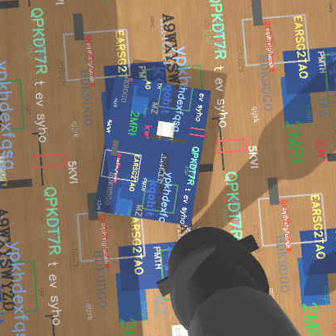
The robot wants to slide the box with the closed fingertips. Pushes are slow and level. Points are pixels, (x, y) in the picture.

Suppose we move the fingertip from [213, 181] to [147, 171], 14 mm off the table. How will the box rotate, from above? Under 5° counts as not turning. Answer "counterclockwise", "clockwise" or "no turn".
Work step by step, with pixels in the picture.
In the picture, it goes mostly left.
The center of mass is at [152, 150].
The push's line passes below the center of mass.
Pushing left, below the center of mass, turns it clockwise.
Answer: clockwise
